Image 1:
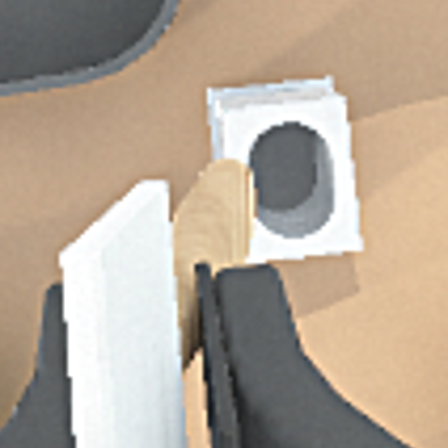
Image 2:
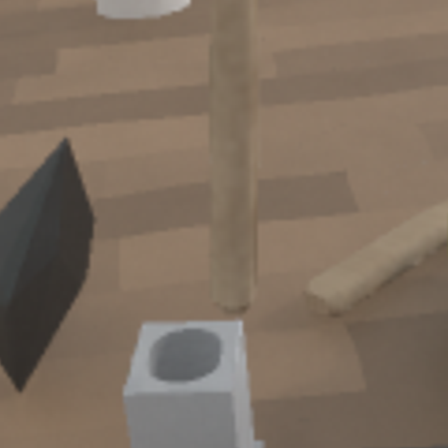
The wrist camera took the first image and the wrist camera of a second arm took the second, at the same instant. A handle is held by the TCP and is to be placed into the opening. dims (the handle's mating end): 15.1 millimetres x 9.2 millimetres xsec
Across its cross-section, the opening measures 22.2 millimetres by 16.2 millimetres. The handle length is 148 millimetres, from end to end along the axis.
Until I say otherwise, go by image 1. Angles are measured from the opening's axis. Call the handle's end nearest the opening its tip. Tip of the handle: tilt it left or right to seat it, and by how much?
Left by 5°

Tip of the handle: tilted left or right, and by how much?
Right by 5°

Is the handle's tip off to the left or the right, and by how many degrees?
The right, 5°

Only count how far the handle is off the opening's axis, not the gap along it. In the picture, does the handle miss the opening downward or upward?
It misses downward in the picture.

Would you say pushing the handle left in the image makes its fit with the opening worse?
Yes

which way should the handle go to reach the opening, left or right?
right

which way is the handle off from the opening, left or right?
left
